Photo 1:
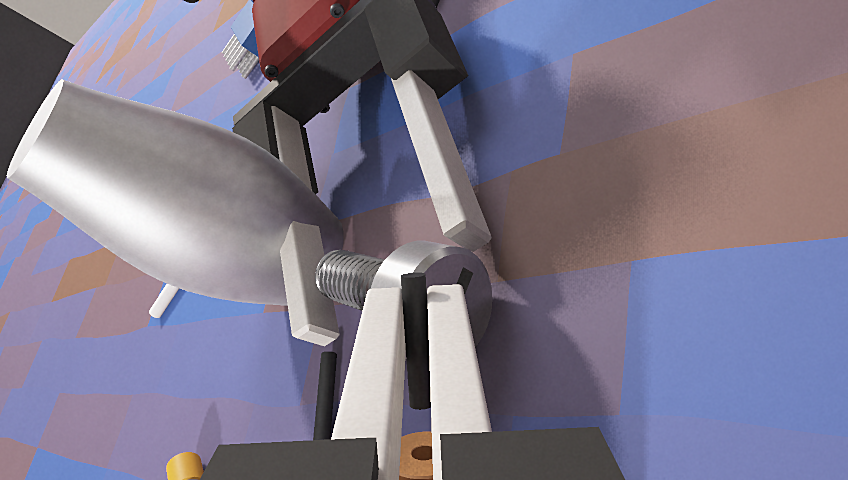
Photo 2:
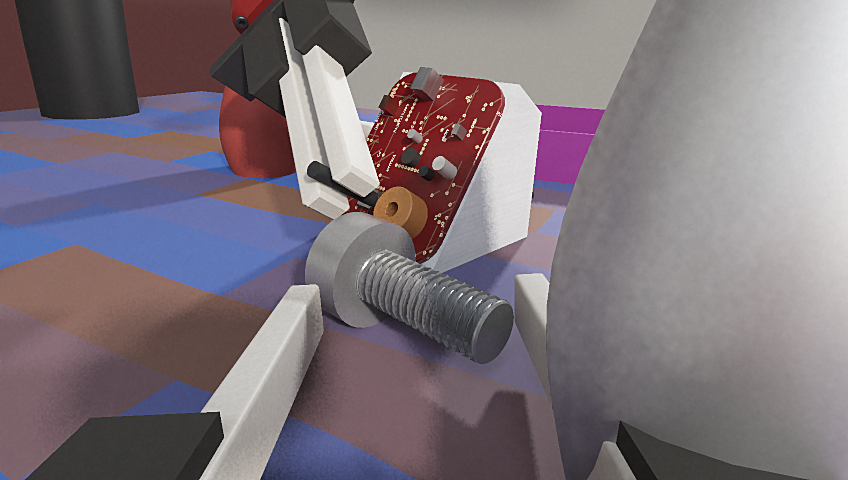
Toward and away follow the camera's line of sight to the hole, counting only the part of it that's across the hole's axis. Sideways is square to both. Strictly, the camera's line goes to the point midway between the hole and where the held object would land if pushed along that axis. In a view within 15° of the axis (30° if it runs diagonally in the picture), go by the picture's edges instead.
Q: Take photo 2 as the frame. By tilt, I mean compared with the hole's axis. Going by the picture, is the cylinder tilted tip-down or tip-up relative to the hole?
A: tip-up
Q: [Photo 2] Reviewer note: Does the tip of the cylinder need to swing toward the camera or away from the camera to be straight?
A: The tip needs to swing 5° toward the camera.
